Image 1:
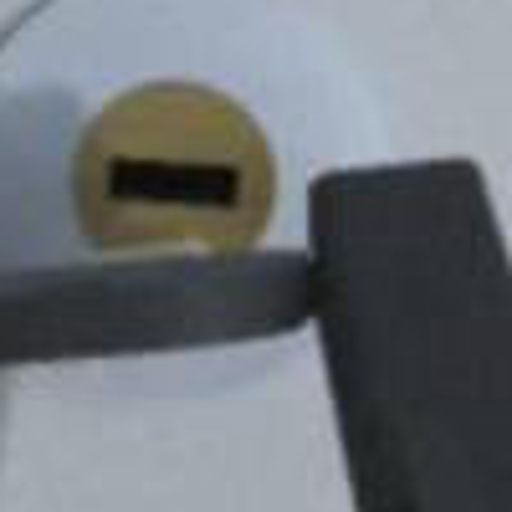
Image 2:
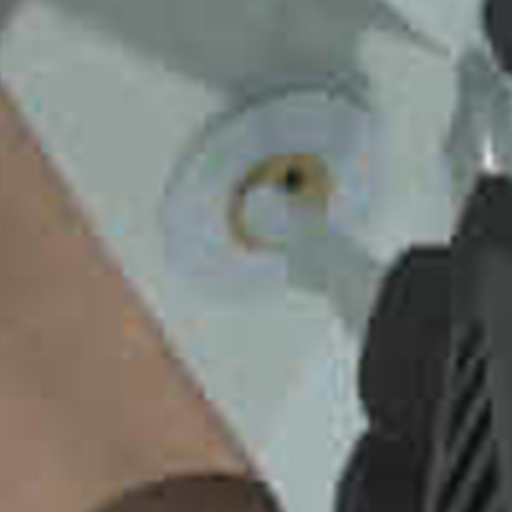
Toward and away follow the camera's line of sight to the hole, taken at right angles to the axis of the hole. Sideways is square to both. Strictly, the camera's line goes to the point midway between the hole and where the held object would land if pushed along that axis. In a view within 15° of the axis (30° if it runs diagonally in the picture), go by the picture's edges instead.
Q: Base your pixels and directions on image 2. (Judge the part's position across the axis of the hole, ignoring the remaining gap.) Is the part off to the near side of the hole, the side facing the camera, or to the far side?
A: near
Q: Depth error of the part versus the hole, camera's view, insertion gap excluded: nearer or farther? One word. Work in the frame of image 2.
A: nearer
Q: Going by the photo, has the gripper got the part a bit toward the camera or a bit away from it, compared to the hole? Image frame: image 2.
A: A bit toward the camera, 4.3 mm.
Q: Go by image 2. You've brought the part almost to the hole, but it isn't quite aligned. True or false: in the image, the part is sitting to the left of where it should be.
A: True
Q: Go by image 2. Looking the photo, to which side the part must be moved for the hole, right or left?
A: Right
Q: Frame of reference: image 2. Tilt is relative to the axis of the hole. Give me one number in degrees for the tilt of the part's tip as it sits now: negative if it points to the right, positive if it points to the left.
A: +6°
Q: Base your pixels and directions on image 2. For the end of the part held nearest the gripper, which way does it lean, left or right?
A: right
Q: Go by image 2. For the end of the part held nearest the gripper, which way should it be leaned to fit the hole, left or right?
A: left
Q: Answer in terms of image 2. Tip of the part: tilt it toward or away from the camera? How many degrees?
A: Toward, 4°
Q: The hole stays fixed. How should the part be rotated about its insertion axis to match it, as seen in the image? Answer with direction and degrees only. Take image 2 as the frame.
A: clockwise 10 degrees
